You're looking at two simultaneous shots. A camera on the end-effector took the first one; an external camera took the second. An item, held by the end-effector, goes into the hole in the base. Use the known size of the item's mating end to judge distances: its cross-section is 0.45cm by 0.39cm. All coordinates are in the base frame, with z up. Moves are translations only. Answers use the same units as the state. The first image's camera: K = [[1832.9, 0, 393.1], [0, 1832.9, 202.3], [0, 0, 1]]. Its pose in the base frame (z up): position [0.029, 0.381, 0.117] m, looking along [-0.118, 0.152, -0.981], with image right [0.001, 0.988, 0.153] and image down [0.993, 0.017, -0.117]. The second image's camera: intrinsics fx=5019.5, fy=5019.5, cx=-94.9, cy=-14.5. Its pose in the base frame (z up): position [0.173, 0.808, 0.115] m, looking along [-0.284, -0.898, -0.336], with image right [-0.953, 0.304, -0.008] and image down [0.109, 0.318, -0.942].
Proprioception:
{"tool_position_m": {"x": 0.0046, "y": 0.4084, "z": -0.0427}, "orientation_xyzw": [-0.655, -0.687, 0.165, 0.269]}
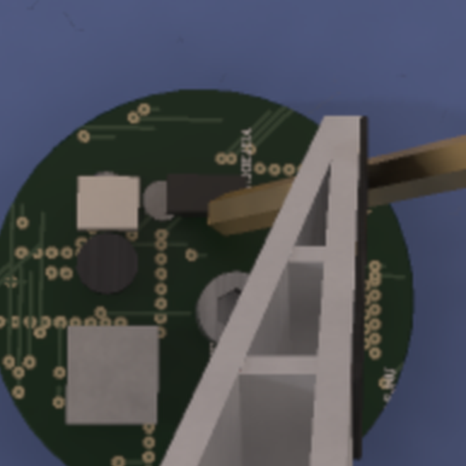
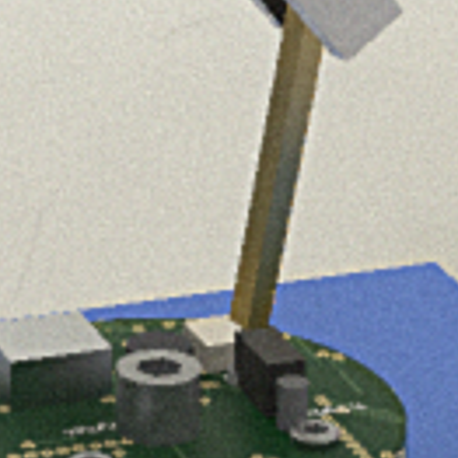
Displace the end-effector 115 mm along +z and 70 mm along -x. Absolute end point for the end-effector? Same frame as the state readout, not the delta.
{"x": -0.0654, "y": 0.4084, "z": 0.0723}

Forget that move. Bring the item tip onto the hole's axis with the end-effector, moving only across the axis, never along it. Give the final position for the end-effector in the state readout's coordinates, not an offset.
{"x": 0.0145, "y": 0.4100, "z": -0.0427}
